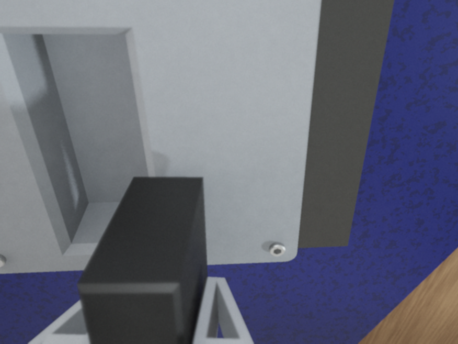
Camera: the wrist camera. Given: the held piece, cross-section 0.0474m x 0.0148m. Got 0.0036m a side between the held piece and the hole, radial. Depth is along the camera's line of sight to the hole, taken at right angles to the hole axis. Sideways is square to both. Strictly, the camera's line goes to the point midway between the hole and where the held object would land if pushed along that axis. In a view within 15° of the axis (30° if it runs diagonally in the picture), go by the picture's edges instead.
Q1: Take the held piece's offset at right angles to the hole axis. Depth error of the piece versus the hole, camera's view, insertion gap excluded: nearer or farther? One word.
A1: farther
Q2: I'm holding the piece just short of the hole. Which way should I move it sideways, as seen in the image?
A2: Left.
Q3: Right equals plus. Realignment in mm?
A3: -24 mm
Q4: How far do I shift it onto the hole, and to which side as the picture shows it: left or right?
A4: 24 mm to the left
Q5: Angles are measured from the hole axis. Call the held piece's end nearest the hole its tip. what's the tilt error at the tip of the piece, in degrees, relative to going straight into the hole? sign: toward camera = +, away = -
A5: -7°
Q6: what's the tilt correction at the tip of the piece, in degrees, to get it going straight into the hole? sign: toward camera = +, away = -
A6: +7°
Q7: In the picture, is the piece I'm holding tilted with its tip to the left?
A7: No
